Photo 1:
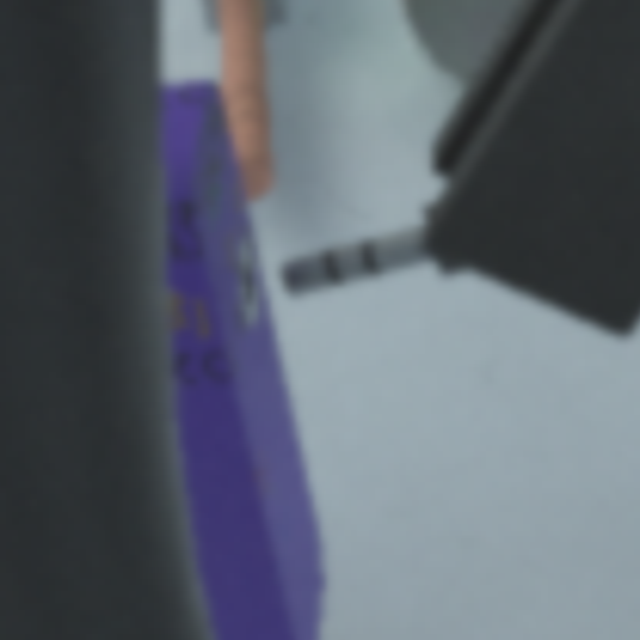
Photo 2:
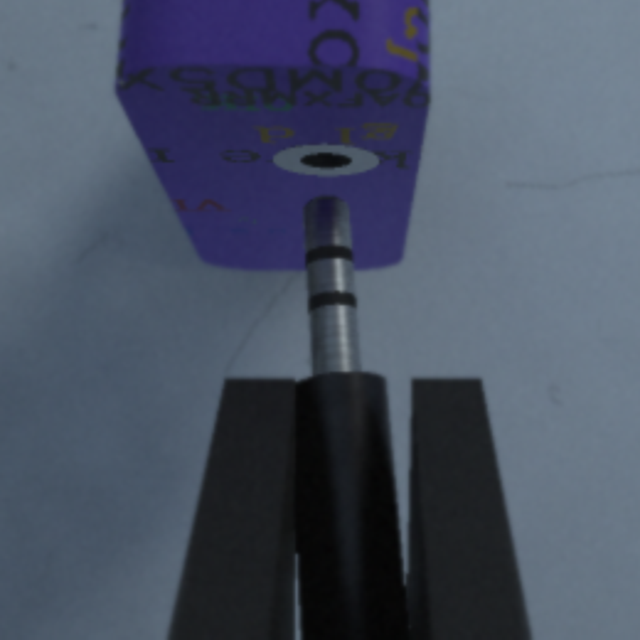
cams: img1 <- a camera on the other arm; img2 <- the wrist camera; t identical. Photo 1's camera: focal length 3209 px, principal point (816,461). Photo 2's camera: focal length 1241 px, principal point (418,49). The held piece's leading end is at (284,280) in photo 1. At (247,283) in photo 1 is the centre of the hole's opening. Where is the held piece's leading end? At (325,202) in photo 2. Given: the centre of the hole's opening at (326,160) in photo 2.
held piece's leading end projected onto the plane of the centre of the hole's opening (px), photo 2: (326,160)
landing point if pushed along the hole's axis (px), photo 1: (247,283)
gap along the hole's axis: 3.3 mm
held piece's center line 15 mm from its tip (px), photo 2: (338,400)
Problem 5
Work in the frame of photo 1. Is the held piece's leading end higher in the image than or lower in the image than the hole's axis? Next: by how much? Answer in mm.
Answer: 0.0 mm
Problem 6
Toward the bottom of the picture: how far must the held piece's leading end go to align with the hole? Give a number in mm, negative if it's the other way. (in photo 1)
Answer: 0.0
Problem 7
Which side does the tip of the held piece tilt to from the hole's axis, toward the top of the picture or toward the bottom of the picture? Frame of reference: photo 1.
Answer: down
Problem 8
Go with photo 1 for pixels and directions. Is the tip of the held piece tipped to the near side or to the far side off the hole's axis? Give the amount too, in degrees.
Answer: 1° to the far side
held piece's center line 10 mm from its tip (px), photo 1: (391,252)
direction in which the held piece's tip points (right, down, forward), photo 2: [-0.10, -0.86, 0.51]
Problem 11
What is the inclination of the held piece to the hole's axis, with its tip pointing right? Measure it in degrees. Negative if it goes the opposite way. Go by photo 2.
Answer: -5
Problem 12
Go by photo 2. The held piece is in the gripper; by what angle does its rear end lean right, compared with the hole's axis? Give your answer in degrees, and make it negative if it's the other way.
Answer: +5
